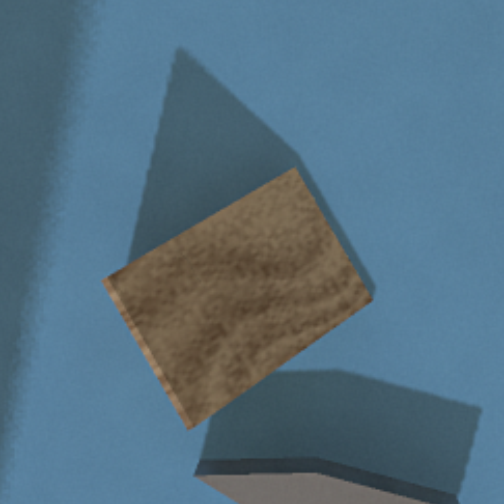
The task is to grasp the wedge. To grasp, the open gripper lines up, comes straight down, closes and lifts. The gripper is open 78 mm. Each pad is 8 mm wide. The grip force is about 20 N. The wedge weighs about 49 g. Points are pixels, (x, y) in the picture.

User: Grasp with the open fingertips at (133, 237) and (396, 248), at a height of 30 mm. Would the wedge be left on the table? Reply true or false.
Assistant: true
